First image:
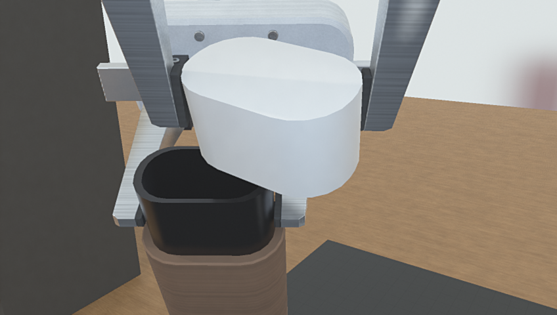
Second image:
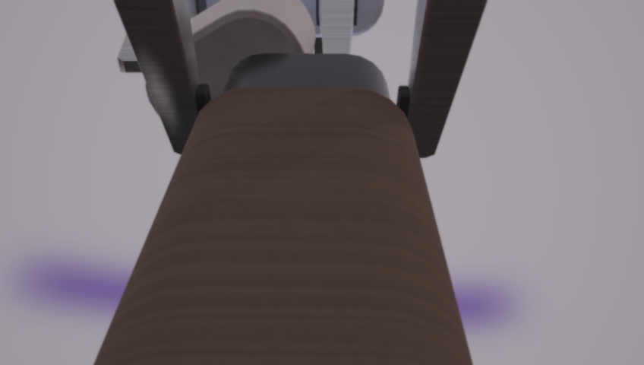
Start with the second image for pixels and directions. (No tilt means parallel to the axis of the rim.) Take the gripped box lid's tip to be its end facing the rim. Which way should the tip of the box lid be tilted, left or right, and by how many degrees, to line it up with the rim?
Right, 3 degrees

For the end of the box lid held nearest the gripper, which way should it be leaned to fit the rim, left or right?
left

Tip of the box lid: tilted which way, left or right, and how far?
3° to the left

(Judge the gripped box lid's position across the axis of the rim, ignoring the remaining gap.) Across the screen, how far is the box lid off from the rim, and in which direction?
21.7 mm to the left

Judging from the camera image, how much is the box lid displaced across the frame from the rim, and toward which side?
21.7 mm toward the left

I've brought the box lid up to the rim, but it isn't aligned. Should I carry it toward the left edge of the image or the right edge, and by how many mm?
The right edge, 21.7 mm
